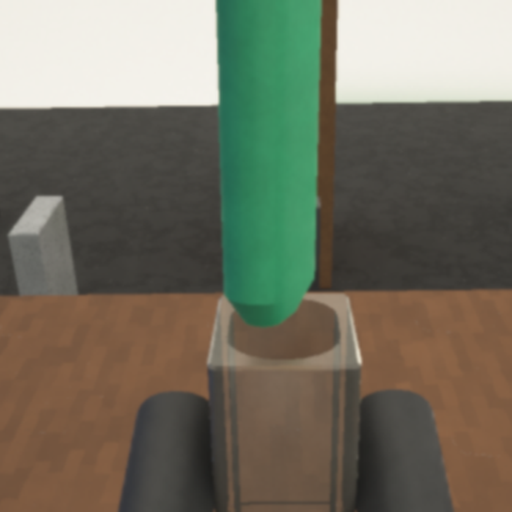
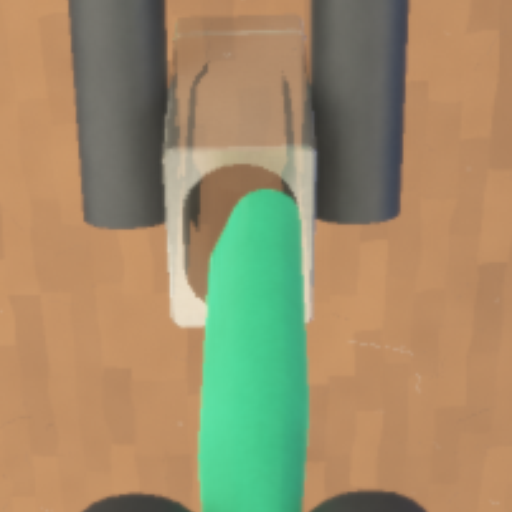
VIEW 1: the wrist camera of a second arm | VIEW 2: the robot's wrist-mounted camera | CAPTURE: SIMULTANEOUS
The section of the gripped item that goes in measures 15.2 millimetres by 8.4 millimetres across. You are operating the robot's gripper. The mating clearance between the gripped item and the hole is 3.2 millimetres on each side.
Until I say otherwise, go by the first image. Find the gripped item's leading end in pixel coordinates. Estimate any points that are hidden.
(270, 314)
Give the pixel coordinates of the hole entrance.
(283, 326)
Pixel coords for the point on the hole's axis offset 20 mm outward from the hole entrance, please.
(282, 173)
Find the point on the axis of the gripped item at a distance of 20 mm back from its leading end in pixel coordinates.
(270, 152)
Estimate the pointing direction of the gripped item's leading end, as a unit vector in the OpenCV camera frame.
[0.00, 0.87, 0.48]
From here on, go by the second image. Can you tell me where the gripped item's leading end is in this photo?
(254, 228)
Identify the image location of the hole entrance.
(240, 242)
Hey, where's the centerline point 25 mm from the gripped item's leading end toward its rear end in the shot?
(253, 338)
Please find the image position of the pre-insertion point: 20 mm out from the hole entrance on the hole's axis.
(241, 327)
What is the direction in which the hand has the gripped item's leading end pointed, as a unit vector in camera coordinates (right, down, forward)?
[0.03, -0.67, 0.75]
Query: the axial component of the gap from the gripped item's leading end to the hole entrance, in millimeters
3.2
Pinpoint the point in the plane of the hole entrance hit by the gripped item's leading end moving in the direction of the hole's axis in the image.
(254, 216)
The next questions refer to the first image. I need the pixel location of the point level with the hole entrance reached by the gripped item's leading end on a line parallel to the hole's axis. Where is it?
(270, 337)
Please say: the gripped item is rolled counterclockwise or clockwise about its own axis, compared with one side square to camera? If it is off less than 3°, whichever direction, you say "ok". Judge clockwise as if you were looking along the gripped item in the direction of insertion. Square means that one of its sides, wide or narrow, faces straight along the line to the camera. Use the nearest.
Clockwise
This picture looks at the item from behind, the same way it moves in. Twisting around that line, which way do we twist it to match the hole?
Counterclockwise.
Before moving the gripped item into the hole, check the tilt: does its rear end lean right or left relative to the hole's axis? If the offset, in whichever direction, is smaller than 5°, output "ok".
ok
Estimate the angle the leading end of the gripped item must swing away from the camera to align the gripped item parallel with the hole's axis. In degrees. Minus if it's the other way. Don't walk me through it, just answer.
0
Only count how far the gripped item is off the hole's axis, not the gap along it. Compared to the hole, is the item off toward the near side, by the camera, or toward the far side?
Toward the near side, 3.7 mm.
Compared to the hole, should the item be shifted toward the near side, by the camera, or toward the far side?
Toward the far side, 3.7 mm.
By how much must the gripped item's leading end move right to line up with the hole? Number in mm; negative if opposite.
1.8
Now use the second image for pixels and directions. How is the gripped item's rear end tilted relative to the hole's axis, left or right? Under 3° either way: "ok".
ok
